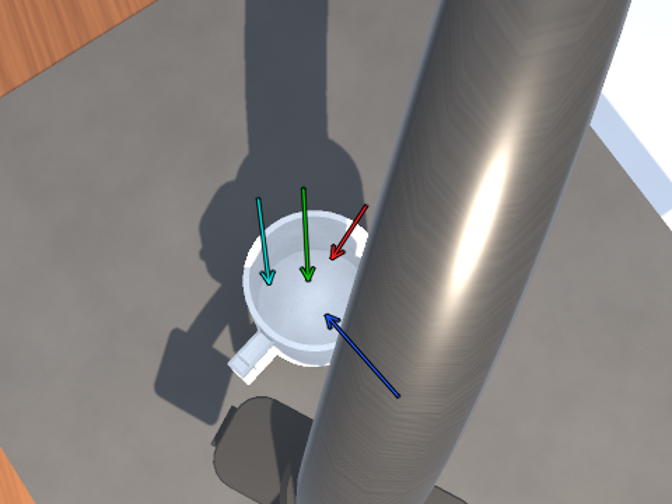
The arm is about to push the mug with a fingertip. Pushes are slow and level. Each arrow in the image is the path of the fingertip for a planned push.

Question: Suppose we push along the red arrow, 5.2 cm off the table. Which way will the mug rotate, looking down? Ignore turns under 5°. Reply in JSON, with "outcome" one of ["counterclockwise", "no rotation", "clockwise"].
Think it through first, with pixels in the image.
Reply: The push goes from [366, 206] to [332, 258].
In the image, it goes mostly down.
The center of mass is at [308, 302].
The push's line passes through the center of mass.
Pushing down, through the center of mass, slides it with almost no turn.
Answer: {"outcome": "no rotation"}
